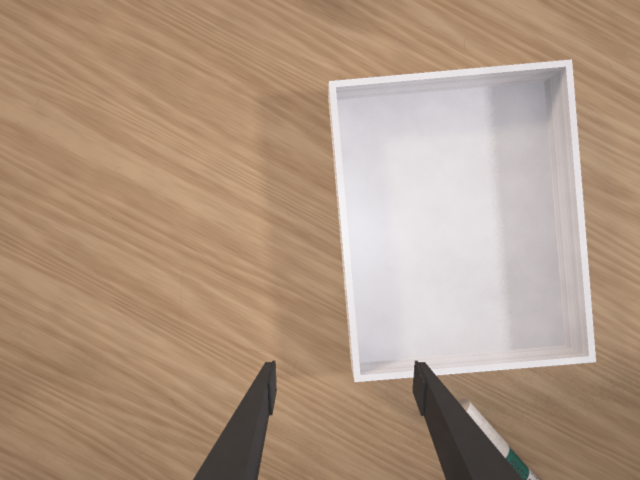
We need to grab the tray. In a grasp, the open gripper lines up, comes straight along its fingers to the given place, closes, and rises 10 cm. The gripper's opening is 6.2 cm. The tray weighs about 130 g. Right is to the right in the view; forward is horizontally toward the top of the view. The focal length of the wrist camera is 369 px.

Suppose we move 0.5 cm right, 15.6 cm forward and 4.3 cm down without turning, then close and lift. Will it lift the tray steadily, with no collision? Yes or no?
No

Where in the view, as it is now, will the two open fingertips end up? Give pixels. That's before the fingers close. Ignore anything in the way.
(293, 71) and (403, 71)

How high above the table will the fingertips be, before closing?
5.0 cm

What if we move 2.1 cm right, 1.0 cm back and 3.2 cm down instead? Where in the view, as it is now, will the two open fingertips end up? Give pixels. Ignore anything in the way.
(322, 371) and (436, 371)

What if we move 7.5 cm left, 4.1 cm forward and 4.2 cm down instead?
(153, 275) and (262, 275)

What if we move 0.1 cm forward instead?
(276, 372) and (413, 373)

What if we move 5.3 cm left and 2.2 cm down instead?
(179, 359) and (300, 359)

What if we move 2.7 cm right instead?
(335, 375) and (472, 376)

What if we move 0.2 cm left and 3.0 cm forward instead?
(271, 309) and (408, 309)

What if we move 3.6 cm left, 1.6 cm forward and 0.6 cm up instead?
(193, 344) and (334, 344)

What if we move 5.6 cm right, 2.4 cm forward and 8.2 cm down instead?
(374, 294) and (467, 294)
